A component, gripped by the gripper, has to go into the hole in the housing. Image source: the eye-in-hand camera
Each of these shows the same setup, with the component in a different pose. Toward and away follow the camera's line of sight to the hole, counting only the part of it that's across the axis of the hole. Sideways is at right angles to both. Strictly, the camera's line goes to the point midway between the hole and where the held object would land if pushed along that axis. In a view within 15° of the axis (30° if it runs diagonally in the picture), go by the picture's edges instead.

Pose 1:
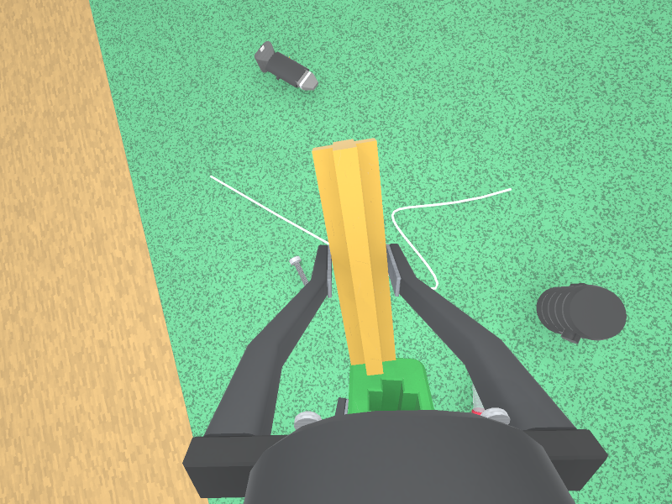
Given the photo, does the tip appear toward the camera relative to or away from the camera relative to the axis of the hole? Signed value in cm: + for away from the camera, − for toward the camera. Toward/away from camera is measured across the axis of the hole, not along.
+1.07
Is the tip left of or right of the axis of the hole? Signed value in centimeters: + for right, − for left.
-1.47
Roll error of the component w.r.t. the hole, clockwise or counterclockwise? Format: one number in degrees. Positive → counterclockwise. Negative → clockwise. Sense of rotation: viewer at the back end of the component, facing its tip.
+5
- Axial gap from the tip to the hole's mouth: 2.12 cm

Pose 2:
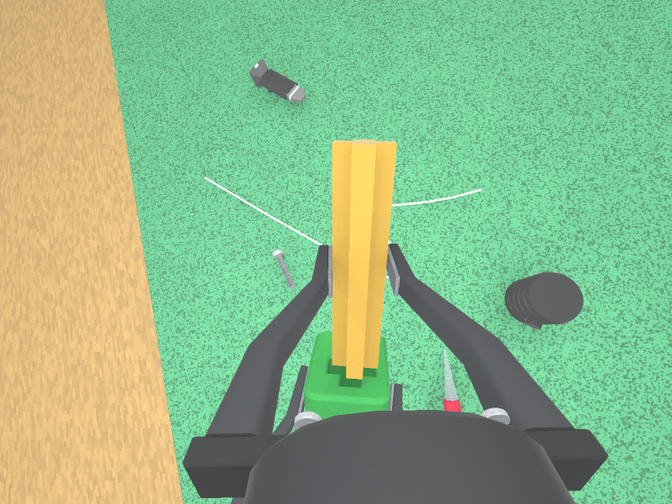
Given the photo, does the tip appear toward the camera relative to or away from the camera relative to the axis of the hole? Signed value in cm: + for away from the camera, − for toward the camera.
-0.62
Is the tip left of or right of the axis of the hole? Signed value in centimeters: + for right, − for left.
+0.20
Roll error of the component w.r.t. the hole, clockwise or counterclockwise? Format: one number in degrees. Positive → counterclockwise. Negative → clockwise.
0
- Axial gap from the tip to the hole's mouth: 1.07 cm

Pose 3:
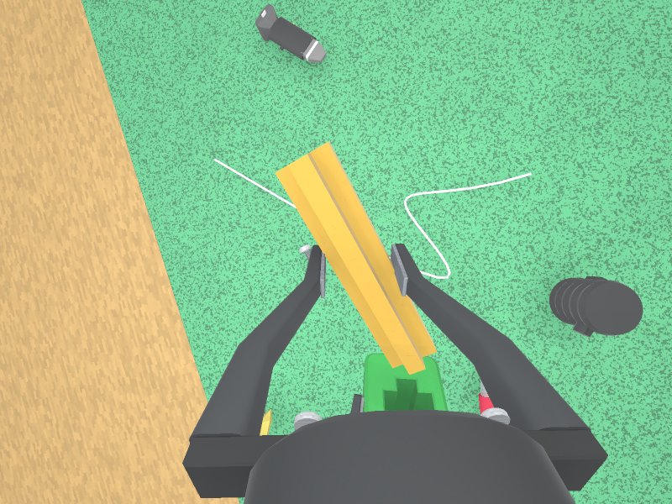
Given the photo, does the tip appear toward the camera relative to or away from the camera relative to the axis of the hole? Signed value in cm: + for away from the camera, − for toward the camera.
+0.82
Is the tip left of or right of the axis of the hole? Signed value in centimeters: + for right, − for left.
-0.35
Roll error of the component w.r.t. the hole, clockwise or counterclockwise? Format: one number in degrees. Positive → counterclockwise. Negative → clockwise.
+5
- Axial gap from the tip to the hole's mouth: 3.33 cm

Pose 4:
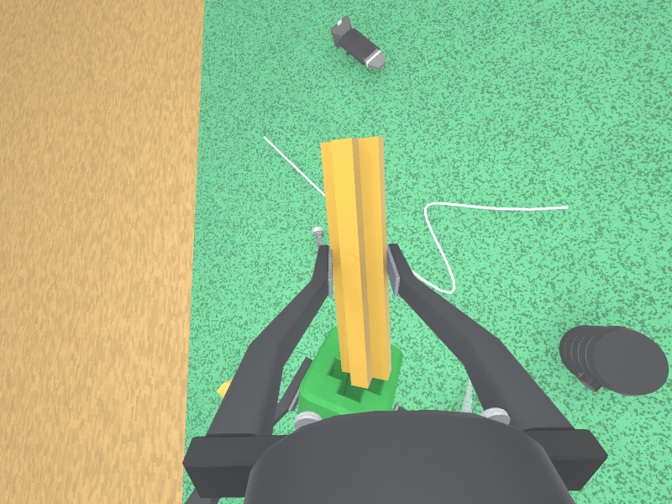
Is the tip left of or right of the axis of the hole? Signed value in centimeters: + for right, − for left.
+0.48
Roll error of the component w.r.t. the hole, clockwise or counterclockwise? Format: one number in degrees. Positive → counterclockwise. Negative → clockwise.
-2
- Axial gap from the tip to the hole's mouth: 0.49 cm

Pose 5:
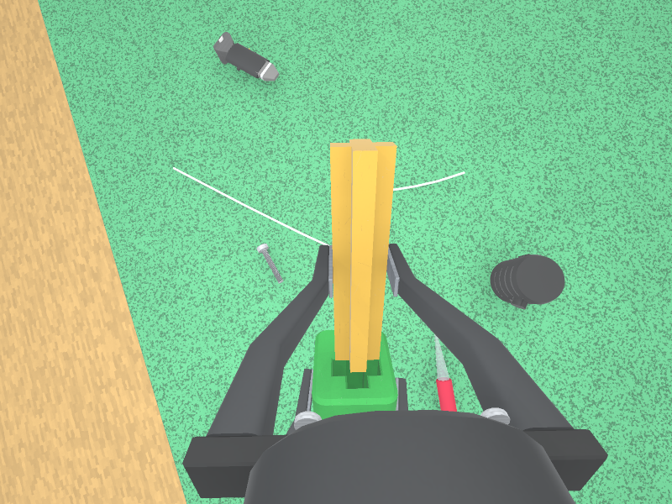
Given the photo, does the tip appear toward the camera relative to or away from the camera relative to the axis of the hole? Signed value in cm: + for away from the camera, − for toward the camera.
0.00
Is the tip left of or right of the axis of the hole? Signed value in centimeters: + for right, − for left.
0.00
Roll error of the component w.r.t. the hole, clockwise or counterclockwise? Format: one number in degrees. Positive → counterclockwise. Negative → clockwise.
0
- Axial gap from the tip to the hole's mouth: 1.07 cm

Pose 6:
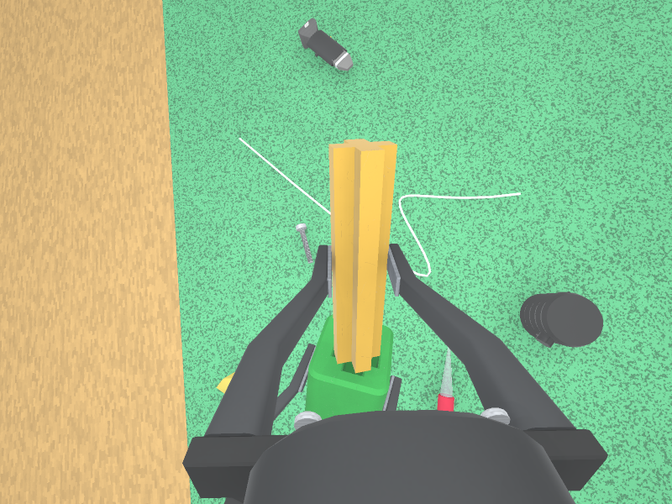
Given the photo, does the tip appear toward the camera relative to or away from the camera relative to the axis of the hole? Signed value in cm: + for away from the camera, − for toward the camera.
-0.87
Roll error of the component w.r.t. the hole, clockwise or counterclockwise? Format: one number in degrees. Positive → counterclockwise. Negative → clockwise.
+25
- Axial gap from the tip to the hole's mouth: 0.96 cm

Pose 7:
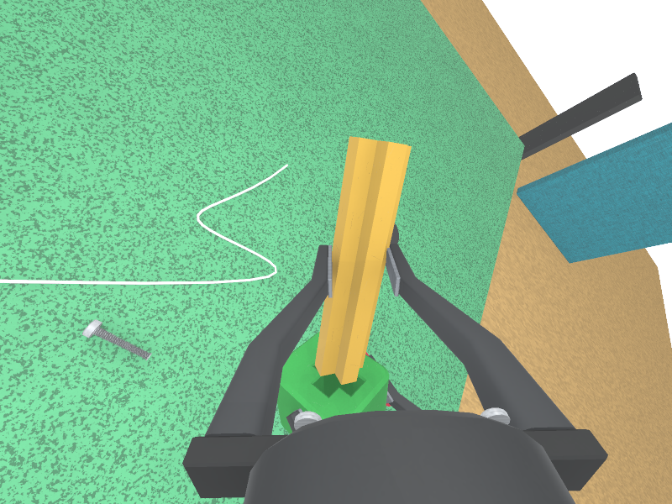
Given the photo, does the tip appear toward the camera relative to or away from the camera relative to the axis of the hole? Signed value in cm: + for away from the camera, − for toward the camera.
-0.20
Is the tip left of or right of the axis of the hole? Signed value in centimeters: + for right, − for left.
+0.05
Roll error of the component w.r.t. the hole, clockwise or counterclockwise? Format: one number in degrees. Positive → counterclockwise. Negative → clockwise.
-24
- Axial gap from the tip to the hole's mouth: 0.78 cm

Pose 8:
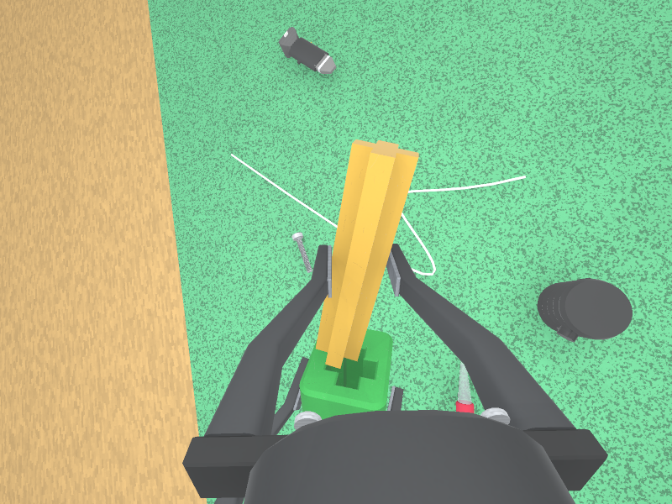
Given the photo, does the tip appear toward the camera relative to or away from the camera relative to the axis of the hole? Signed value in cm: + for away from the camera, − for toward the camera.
+0.68
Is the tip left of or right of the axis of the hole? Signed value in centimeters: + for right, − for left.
-0.80
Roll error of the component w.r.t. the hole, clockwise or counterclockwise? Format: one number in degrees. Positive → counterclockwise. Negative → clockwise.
0
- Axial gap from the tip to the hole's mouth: 0.55 cm
